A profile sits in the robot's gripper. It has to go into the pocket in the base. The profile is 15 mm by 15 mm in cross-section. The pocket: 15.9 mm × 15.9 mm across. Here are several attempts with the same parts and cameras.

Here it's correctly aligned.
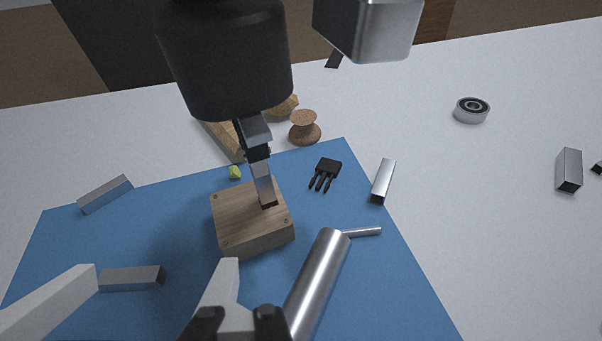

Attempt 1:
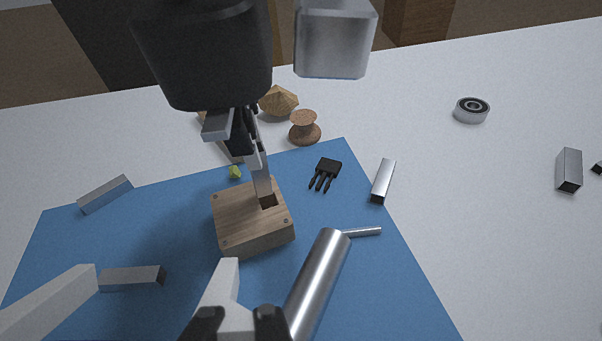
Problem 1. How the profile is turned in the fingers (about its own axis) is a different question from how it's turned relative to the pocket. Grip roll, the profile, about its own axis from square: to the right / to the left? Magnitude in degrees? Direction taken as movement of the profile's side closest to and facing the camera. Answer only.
16° right

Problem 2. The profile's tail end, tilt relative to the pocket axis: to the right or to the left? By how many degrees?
3° right

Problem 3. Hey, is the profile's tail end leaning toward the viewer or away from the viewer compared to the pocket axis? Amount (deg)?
1° away

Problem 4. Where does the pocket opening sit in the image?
[268, 200]

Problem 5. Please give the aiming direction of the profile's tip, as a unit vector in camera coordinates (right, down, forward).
[0.04, 0.70, 0.71]
